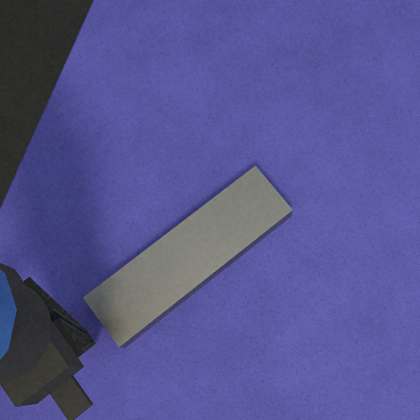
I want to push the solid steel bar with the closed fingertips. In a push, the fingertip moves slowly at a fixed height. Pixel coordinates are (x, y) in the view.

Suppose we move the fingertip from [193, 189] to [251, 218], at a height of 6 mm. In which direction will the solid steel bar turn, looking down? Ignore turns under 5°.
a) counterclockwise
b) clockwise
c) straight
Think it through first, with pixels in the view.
In the view, it goes mostly right.
The center of mass is at [191, 255].
The push's line passes above the center of mass.
Pushing right, above the center of mass, turns it clockwise.
Answer: b
